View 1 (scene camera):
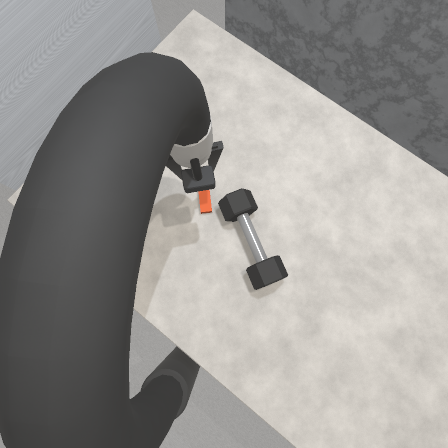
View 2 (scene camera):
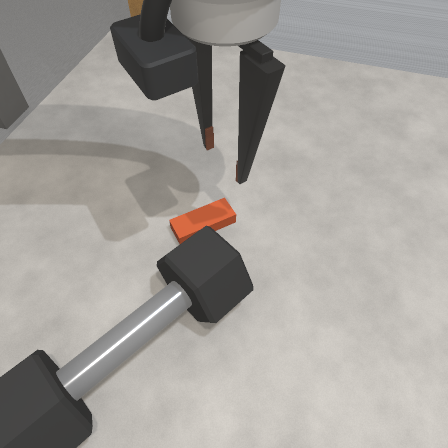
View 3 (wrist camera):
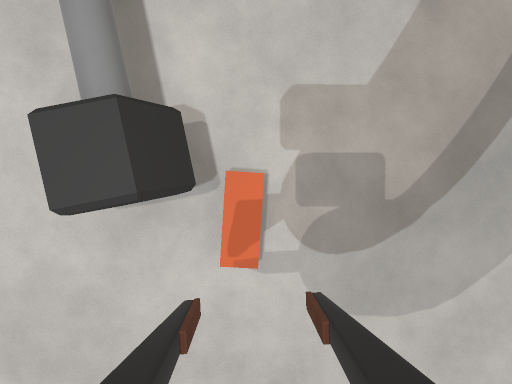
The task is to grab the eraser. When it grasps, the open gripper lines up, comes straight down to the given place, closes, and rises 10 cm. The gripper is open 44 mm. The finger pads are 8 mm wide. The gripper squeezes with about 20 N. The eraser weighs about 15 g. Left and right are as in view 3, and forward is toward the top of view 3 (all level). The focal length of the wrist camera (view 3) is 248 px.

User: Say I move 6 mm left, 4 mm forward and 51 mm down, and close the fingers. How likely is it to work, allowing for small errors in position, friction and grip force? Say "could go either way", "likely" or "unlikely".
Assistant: could go either way
